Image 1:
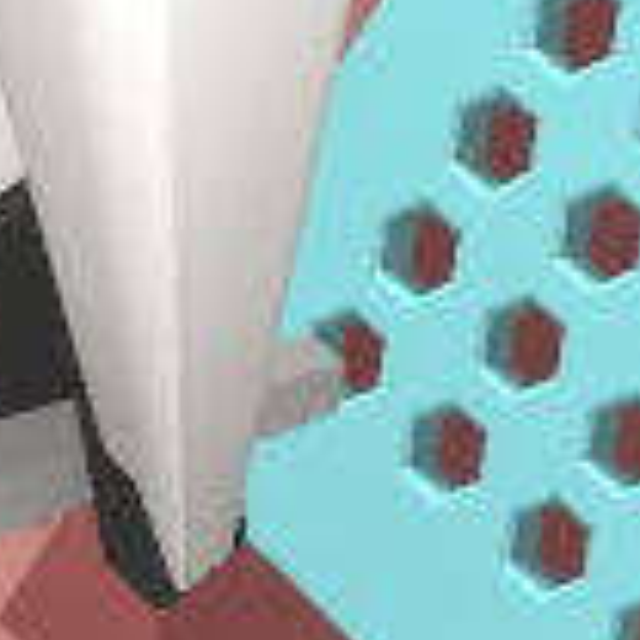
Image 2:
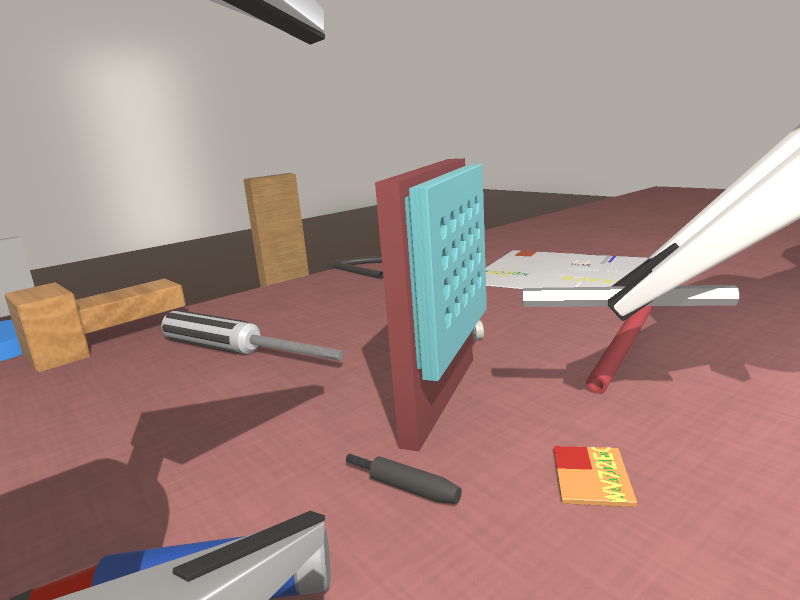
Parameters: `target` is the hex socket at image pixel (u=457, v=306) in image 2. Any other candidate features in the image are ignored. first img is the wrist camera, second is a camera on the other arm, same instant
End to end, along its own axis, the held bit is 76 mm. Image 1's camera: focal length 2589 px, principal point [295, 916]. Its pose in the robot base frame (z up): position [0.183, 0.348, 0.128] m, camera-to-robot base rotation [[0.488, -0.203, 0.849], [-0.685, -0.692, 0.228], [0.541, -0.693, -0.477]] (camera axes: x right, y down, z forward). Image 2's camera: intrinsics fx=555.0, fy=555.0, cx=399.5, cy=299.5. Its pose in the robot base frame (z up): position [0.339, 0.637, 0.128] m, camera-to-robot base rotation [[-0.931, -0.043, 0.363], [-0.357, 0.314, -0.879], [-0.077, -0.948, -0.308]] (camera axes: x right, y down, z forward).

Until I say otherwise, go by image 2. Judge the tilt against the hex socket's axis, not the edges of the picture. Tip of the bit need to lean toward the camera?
No
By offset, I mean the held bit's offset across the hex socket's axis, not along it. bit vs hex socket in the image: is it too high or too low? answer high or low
high
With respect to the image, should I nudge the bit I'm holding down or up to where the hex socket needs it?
down
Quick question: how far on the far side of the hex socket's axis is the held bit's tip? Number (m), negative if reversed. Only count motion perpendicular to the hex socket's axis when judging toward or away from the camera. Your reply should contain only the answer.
-0.0056
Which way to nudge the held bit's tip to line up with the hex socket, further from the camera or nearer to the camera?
Further
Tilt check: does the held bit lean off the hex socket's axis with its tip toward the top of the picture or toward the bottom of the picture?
Down
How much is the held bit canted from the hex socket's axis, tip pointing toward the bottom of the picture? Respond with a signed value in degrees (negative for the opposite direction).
3
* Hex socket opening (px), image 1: [443, 451]
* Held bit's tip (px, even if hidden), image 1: [306, 379]
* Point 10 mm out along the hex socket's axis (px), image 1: [394, 457]
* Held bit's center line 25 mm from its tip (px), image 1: [181, 419]
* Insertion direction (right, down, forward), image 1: [0.49, -0.20, 0.85]
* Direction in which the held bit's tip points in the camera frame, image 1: [0.37, -0.30, 0.88]
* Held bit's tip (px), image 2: [522, 297]
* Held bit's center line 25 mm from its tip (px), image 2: [588, 296]
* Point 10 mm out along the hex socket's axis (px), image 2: [480, 307]
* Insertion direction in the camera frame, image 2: [-0.93, -0.04, 0.36]
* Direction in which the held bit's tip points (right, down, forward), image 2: [-0.97, 0.01, 0.23]
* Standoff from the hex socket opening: 0.0280 m
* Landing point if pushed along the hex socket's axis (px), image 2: [454, 294]
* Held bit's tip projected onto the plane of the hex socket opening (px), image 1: [454, 371]
